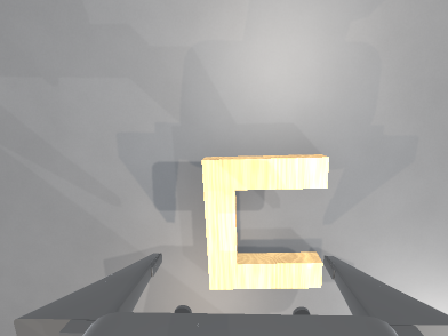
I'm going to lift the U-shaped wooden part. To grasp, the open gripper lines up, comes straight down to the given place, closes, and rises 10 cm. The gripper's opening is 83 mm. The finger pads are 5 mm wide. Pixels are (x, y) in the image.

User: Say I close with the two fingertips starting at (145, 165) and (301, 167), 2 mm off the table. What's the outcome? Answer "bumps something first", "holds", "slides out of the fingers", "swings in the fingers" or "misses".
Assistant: bumps something first
